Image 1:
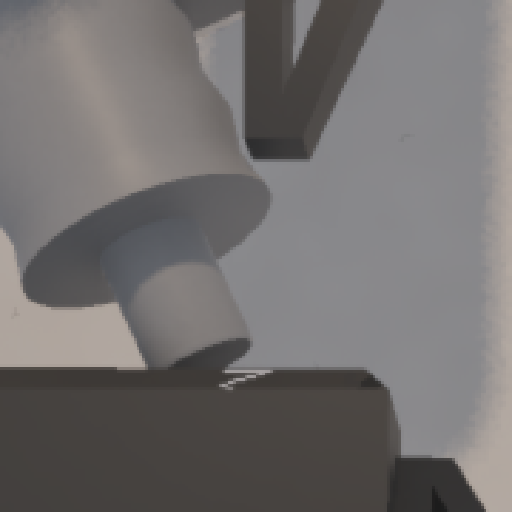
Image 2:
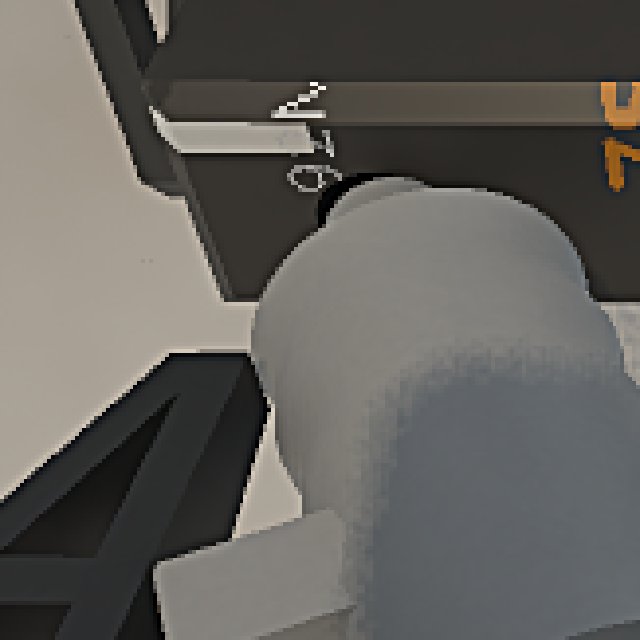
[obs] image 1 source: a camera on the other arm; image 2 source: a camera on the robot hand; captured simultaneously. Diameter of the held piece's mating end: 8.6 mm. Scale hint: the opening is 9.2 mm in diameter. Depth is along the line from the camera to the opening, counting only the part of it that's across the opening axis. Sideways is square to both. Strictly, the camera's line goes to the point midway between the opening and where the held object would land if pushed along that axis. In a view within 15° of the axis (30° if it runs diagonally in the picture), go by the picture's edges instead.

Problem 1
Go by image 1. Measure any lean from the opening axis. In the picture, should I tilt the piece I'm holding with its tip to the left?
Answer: Yes

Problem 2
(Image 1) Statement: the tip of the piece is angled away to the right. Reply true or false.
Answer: true

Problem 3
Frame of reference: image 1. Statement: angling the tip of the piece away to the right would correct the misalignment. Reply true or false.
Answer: false

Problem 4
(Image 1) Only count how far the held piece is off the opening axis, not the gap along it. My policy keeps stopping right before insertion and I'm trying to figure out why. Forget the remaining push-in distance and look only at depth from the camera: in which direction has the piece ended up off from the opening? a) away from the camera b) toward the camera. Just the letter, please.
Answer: b

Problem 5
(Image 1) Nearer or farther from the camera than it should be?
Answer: nearer

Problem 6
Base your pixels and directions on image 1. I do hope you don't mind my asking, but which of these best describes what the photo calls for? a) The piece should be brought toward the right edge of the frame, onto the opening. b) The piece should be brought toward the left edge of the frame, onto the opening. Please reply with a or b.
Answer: a

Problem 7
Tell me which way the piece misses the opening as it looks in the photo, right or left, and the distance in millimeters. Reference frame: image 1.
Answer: Left, 1 millimeter

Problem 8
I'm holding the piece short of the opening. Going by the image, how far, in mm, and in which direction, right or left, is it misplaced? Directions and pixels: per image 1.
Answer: 1 mm, left
